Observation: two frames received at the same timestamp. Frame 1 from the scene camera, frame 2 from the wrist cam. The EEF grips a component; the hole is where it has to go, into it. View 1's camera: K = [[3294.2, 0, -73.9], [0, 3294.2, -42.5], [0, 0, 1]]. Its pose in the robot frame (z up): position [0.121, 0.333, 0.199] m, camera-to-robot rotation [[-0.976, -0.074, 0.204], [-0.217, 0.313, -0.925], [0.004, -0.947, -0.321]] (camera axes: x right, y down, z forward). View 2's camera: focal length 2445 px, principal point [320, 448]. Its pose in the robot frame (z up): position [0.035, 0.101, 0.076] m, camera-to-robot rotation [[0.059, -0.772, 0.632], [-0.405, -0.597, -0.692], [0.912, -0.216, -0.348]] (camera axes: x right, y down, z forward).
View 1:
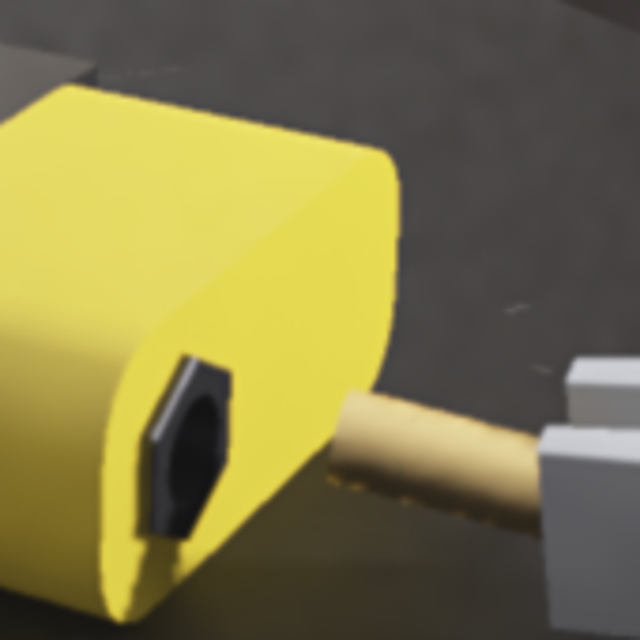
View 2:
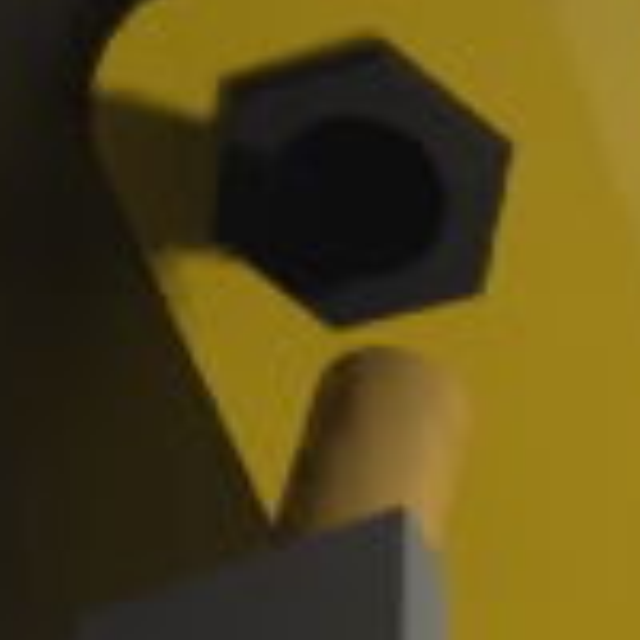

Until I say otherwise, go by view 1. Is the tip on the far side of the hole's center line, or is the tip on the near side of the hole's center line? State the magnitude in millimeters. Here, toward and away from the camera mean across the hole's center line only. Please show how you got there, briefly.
View 1: tip at [341, 435], hole at [194, 450]
View 2: tip at [392, 404], hole at [356, 199]
Let g be the gap along the axis, d the offset away from view 1's camera, and s the offset downward in view 1
s ≈ -6.2 mm
In view 1 it looks 16.4 mm out along the axis: 0.93 g + 0.38 d = 16.4
In view 2 it looks 12.9 mm out along the axis: 0.49 g + 0.86 d + 0.15 s = 12.9
Solving: g = 14.4 mm, d = 7.9 mm
Final answer: 7.9 mm to the far side
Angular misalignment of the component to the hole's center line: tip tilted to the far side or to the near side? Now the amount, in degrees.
11° to the near side
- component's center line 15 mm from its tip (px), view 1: [464, 468]
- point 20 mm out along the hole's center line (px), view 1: [350, 492]
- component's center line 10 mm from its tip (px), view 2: [364, 503]
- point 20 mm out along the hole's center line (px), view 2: [307, 335]
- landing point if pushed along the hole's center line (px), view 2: [422, 303]
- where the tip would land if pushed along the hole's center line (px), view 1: [230, 406]
